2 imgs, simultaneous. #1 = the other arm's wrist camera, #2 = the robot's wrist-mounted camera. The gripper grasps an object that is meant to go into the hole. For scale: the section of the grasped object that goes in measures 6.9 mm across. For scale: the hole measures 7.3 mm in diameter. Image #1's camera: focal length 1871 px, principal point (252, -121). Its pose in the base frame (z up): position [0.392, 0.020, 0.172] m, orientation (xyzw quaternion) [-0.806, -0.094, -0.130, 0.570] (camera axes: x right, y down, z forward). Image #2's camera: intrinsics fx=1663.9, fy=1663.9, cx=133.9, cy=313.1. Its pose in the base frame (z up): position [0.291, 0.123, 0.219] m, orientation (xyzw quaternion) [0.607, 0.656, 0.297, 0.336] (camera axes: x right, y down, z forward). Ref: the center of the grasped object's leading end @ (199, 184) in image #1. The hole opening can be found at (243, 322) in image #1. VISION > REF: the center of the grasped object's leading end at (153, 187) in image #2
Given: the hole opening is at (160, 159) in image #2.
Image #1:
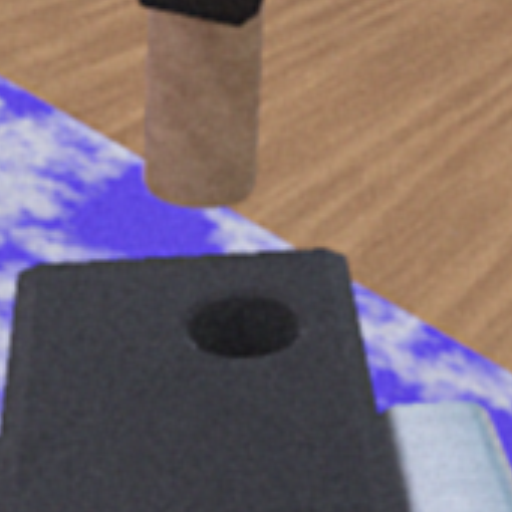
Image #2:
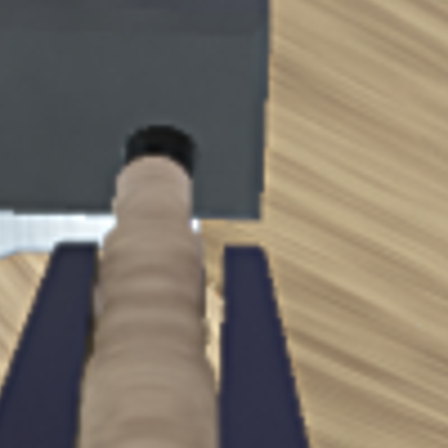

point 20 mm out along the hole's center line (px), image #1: (234, 28)
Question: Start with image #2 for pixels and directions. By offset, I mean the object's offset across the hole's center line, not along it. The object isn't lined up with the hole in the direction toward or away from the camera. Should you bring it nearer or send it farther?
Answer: Farther
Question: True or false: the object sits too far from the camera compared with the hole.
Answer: False
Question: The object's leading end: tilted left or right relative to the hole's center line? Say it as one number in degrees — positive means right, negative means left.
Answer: -3
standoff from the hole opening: 10 mm
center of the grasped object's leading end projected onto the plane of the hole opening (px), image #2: (158, 137)
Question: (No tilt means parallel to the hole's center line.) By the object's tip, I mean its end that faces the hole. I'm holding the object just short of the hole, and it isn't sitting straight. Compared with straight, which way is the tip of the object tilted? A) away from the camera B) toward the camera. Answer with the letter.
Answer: B
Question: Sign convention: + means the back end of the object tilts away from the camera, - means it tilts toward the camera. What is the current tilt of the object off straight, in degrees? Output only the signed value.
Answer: +4
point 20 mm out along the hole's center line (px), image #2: (149, 267)
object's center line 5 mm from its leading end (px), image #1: (202, 108)
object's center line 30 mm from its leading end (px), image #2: (149, 398)
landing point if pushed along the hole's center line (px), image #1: (205, 325)
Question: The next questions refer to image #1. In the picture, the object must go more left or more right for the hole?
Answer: More right
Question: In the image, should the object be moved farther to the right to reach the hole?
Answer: Yes
